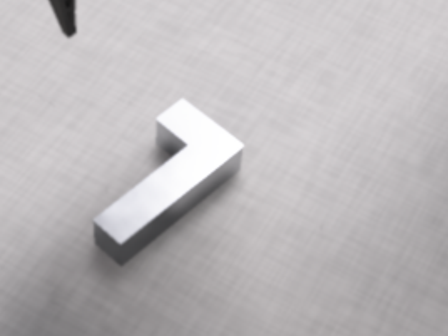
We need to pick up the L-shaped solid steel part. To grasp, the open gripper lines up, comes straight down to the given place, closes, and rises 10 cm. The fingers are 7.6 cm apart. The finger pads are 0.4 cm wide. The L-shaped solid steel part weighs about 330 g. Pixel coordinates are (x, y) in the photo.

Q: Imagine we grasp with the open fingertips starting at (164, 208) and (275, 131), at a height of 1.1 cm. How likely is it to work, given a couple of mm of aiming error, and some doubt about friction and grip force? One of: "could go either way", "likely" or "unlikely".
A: unlikely
